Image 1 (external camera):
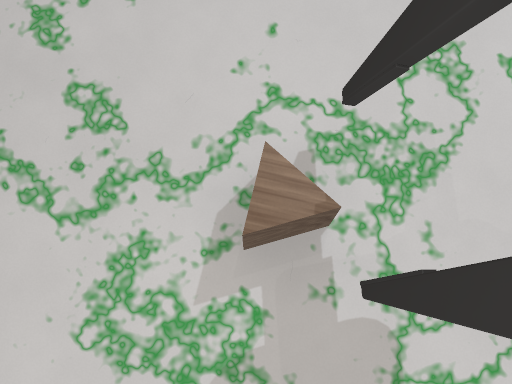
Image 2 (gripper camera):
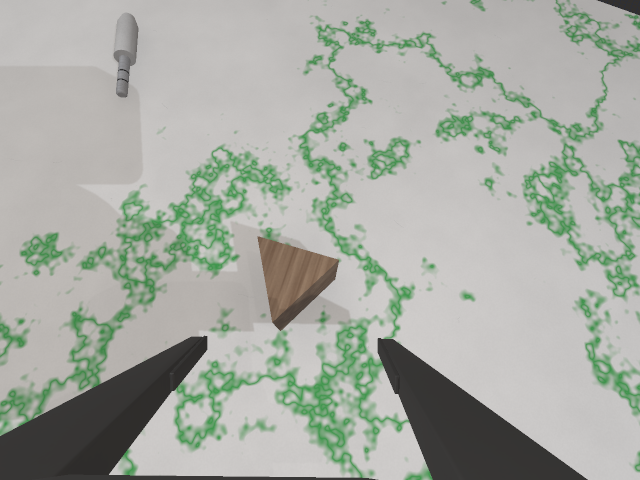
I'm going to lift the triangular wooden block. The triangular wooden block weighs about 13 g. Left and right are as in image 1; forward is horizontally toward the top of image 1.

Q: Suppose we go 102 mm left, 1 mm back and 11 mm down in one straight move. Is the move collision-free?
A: Yes.
